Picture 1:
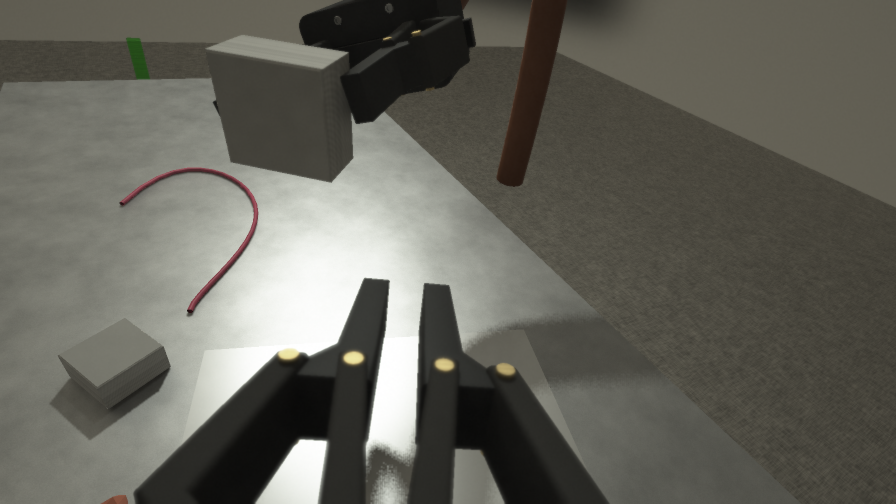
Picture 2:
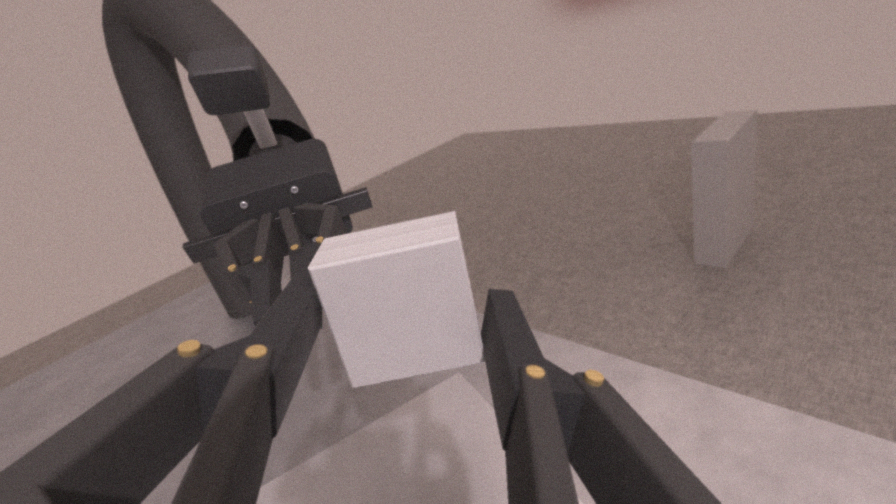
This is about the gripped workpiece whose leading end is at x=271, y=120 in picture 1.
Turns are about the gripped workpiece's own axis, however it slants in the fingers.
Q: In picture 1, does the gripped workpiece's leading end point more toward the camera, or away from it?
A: toward
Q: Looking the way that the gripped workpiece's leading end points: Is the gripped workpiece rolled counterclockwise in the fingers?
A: yes
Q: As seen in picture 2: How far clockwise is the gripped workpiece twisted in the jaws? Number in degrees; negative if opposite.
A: -19
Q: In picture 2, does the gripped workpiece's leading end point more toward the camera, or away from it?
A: away
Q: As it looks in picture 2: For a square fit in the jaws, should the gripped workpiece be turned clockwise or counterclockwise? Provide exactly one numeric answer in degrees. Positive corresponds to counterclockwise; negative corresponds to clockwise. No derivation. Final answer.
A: -19
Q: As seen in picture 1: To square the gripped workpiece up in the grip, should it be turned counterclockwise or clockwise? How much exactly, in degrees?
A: counterclockwise, 19 deg
